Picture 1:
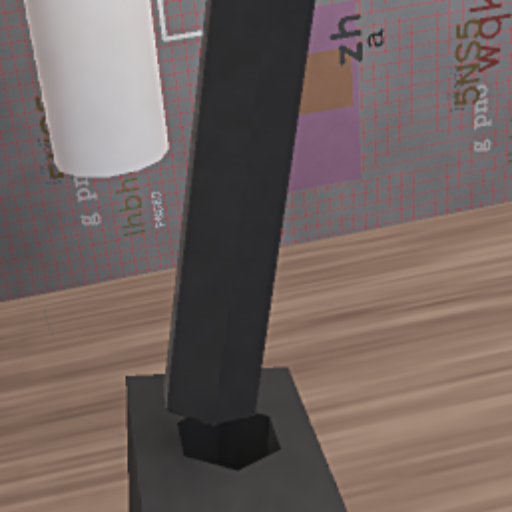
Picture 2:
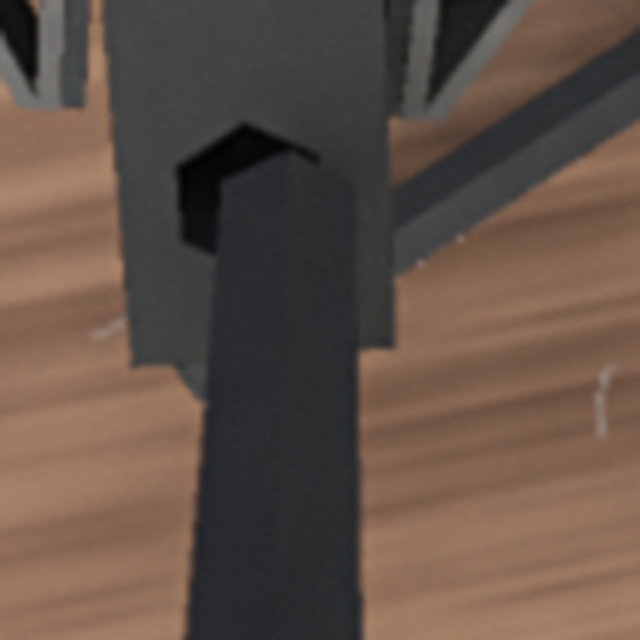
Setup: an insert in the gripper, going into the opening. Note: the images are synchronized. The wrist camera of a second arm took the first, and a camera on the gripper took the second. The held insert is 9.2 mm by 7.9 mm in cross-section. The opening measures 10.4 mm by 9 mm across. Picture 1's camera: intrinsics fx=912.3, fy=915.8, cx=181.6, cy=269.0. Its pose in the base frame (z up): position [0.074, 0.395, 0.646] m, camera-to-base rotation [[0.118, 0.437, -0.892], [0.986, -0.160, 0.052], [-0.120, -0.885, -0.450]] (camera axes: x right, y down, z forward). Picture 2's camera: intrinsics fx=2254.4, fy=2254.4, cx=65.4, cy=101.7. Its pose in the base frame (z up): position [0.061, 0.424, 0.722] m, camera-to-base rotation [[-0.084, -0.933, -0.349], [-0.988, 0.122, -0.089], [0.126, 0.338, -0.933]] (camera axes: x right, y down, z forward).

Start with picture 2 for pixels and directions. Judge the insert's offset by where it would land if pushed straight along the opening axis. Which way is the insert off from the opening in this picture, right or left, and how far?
Right, 2 mm
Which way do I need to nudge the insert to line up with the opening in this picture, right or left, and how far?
Left, 2 mm
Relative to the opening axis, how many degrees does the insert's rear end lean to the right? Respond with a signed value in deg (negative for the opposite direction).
-7
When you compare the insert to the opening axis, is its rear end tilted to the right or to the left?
left
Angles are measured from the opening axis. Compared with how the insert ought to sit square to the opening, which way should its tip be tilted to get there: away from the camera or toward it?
Away from the camera
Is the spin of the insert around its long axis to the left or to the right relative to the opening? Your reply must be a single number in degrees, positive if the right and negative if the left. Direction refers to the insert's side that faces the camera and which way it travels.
4
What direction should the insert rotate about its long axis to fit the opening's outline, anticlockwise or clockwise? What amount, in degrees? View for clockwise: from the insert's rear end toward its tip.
4 deg anticlockwise
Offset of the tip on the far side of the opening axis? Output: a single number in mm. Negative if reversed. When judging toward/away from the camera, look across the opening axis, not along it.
0
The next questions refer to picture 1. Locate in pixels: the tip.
(207, 403)
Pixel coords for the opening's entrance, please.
(228, 435)
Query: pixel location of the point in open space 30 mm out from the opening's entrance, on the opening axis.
(239, 123)
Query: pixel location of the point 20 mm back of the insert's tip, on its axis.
(235, 188)
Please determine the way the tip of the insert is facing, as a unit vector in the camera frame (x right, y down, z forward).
[-0.11, 0.94, 0.32]
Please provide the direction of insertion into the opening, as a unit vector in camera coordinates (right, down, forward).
[-0.01, 0.90, 0.44]
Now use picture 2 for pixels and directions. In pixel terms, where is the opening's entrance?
(249, 198)
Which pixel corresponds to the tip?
(288, 213)
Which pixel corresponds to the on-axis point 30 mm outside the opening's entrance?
(294, 431)
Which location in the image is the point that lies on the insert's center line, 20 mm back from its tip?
(281, 405)
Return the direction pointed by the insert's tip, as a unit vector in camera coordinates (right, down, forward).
[0.10, -0.46, 0.88]
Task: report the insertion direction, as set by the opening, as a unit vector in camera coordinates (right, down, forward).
[0.00, -0.35, 0.94]
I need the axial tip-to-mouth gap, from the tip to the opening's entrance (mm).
4
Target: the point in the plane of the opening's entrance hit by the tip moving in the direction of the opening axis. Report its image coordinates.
(282, 187)
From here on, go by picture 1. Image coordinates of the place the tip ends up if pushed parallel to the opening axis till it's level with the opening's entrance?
(207, 440)
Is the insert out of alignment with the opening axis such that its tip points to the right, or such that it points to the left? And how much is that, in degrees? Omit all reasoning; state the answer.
5 deg left
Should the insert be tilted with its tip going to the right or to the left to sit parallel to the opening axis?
right
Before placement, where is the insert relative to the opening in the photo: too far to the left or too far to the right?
It's too far to the left.
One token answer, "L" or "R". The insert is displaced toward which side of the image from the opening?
L
